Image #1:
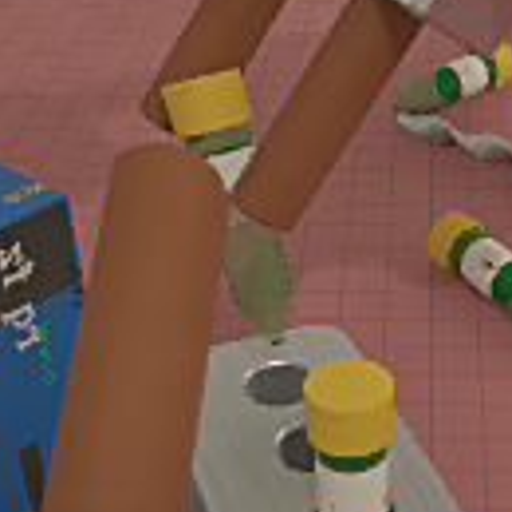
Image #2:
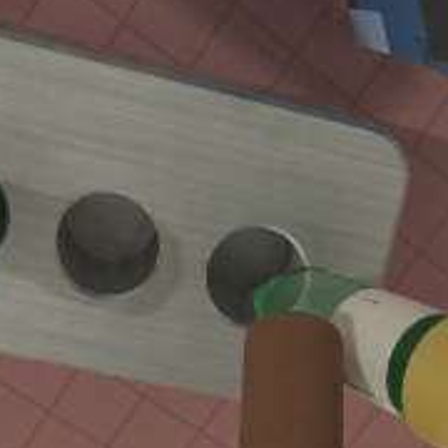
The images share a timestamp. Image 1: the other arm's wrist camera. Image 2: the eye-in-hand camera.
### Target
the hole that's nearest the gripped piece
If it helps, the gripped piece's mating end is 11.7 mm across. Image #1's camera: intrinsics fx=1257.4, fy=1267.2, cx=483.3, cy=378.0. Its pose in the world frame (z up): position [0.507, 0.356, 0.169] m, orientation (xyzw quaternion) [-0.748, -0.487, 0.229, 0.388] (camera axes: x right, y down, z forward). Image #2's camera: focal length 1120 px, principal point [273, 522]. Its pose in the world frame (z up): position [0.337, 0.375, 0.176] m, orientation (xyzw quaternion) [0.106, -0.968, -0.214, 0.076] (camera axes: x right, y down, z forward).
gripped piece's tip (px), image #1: [277, 342]
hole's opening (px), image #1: [280, 382]
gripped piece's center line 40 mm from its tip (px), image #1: [215, 132]
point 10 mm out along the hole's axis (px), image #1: [277, 339]
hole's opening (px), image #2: [256, 278]
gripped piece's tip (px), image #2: [262, 296]
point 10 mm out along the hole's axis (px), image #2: [262, 296]
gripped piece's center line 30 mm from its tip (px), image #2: [396, 353]
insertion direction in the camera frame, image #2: [-0.10, -0.43, 0.90]
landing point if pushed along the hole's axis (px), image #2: [255, 279]
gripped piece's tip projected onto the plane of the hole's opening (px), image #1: [280, 382]
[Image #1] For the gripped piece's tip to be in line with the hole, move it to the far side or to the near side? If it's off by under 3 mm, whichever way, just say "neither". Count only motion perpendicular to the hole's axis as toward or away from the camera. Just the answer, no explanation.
neither
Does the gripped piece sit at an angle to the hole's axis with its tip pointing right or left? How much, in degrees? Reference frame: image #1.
right, 12°
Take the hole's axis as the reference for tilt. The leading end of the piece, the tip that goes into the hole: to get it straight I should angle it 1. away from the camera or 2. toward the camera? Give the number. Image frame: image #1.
1
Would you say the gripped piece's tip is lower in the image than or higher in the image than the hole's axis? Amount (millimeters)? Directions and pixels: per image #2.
lower, 0.1 mm
